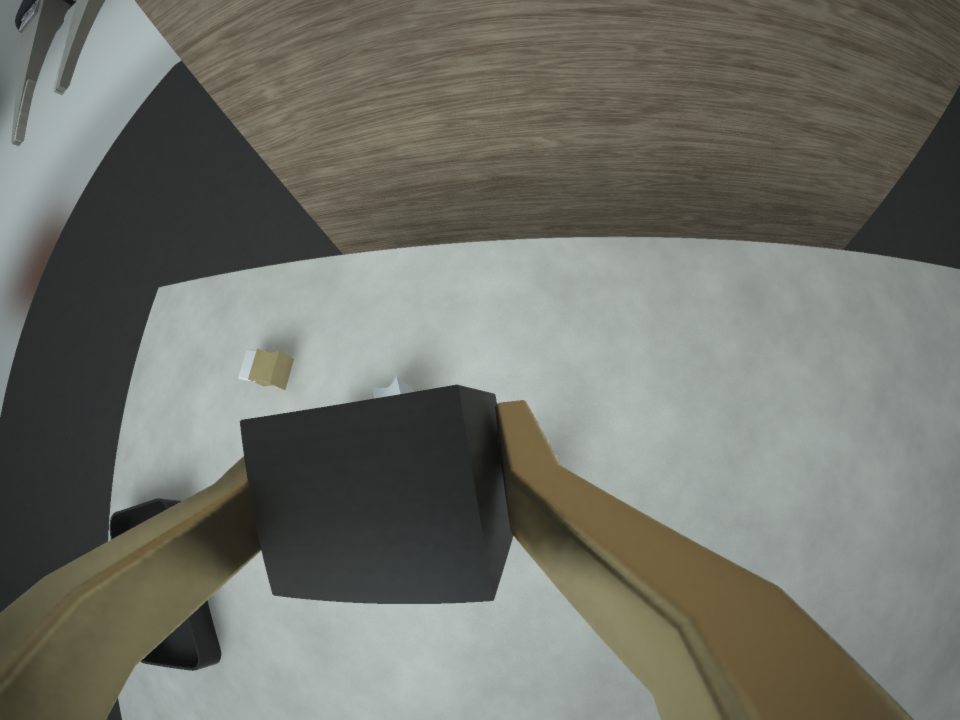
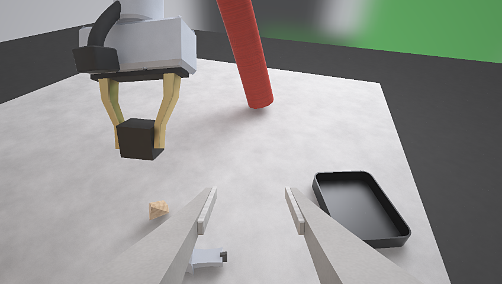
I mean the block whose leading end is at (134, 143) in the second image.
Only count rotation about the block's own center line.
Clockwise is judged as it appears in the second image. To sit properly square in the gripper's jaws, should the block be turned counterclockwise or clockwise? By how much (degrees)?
8° counterclockwise
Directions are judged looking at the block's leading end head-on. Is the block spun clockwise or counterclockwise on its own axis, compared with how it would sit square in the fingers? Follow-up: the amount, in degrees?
8° clockwise
